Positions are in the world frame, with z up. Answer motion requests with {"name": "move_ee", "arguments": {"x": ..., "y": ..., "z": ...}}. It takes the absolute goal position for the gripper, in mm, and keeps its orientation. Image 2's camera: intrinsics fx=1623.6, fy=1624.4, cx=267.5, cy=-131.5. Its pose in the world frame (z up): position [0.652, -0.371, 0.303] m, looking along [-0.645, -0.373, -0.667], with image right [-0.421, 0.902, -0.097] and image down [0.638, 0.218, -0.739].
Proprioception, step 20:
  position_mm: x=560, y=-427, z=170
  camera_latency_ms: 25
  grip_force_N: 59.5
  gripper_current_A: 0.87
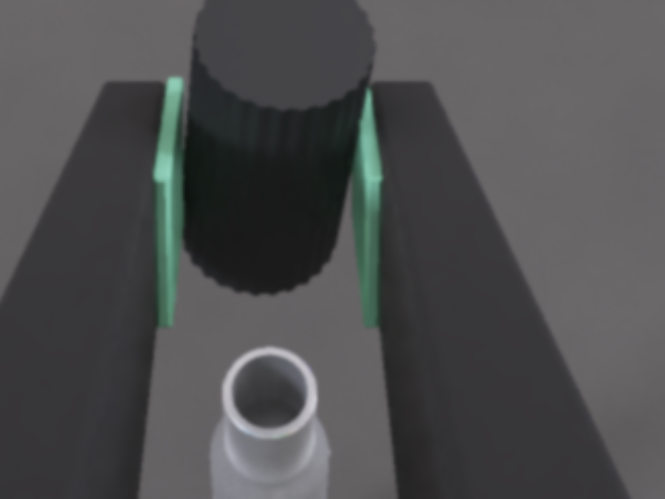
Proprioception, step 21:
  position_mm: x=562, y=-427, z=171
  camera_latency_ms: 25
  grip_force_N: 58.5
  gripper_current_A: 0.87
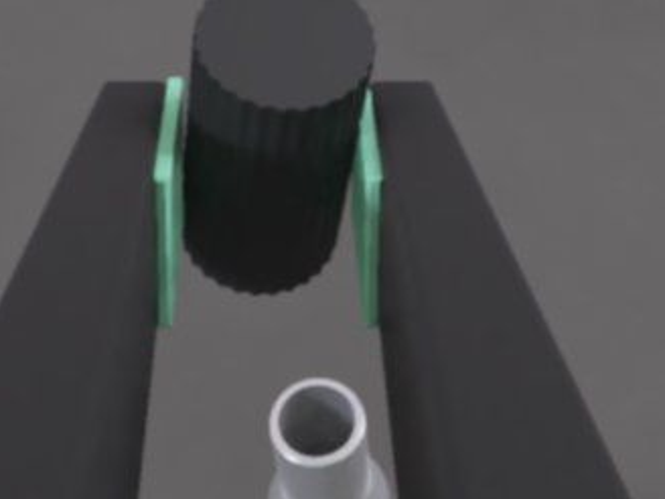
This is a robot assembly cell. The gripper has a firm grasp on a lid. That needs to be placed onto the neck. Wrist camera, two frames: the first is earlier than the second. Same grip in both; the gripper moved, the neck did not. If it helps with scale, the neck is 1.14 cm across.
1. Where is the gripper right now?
x=562, y=-427, z=171

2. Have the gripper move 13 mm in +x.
{"name": "move_ee", "arguments": {"x": 575, "y": -427, "z": 171}}

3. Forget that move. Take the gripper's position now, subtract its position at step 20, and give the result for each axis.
x=2, y=0, z=1
